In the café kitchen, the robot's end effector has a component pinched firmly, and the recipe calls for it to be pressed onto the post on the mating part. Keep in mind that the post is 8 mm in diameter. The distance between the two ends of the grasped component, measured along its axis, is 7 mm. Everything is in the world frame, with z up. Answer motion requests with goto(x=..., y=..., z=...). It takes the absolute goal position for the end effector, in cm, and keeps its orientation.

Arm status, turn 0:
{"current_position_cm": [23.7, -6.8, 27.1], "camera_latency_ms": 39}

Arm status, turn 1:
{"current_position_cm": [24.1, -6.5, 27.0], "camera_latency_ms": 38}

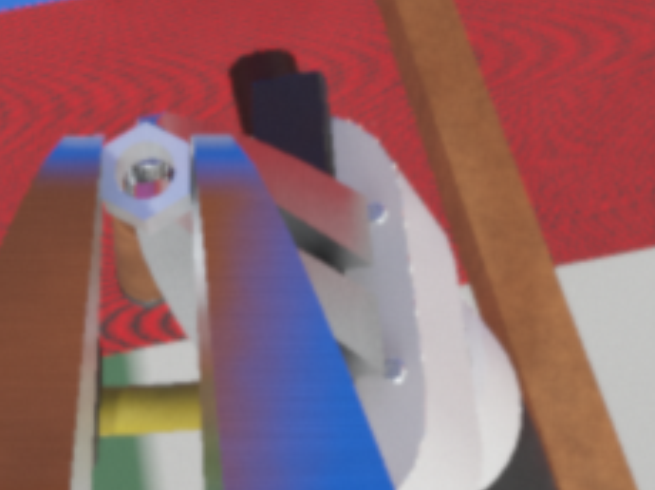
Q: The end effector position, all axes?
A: [24.1, -6.5, 27.0]
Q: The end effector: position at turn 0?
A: [23.7, -6.8, 27.1]
